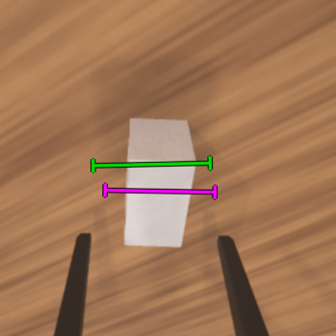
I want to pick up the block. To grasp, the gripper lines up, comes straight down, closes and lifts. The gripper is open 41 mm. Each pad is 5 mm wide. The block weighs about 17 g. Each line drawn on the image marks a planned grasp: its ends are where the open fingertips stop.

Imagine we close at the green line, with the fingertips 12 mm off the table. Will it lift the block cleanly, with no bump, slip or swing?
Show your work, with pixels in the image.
Open fingertips: [93, 165] and [210, 163]
Way in: clear.
The fingers overlap it by 11 mm from their tips.
Width at the pads: 20 mm
Once gripped, the pads press on it head-on.
Weight: about 17 g
Center of mass: [155, 183], 9 mm horizontally from the middle of where it's gripped
The pads can hold that.
Answer: Yes.
